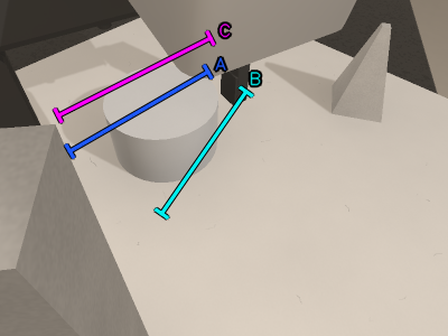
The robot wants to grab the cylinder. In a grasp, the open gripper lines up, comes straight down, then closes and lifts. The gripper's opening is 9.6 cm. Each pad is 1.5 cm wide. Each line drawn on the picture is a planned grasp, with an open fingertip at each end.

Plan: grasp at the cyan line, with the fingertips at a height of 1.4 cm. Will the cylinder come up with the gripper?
No
